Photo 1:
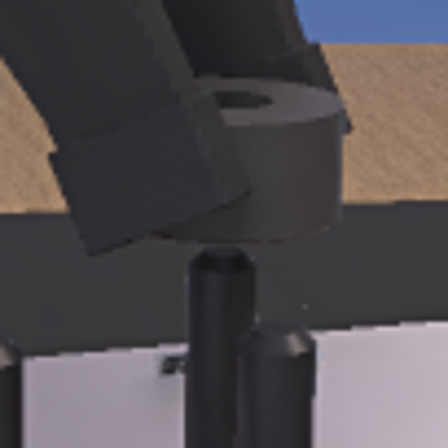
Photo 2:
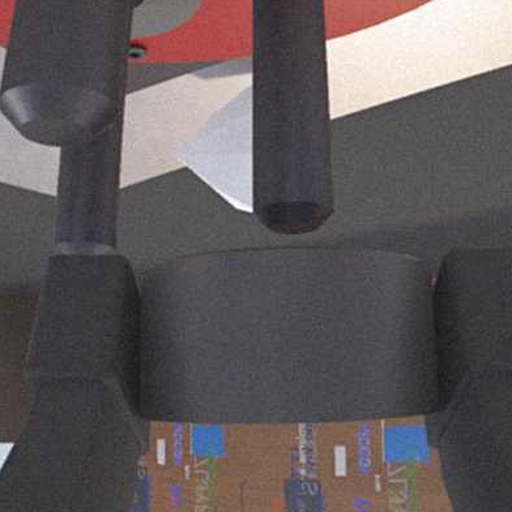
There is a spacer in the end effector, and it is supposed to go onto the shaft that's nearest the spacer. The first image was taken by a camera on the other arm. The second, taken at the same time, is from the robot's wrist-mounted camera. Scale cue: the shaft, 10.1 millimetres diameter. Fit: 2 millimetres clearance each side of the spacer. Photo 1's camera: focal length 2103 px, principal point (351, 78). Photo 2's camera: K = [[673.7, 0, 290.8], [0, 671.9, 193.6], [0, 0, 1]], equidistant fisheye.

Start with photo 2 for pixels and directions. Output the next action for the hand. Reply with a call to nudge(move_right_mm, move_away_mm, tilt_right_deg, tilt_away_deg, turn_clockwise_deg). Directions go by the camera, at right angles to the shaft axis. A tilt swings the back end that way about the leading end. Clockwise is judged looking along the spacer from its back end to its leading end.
nudge(1.1, 0.0, 0, 0, 0)
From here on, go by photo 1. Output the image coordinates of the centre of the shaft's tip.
(223, 250)
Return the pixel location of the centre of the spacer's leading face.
(221, 212)
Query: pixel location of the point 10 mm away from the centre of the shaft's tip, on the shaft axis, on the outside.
(224, 184)
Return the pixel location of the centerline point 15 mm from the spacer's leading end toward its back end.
(224, 111)
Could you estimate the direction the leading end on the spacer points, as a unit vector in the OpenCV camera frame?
[-0.04, 0.98, 0.19]
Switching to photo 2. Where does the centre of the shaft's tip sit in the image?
(293, 228)
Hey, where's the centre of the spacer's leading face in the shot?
(286, 277)
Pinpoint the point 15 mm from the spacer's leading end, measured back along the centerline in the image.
(288, 402)
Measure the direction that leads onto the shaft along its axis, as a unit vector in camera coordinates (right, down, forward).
[-0.02, -0.96, 0.29]
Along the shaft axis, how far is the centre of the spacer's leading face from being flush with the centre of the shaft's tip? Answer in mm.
6.0 mm
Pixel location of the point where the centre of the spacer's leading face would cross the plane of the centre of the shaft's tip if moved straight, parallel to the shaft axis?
(285, 228)
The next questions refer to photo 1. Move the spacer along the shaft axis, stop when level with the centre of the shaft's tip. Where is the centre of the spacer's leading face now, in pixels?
(220, 252)
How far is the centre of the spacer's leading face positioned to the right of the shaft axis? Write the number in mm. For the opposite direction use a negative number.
-0.4
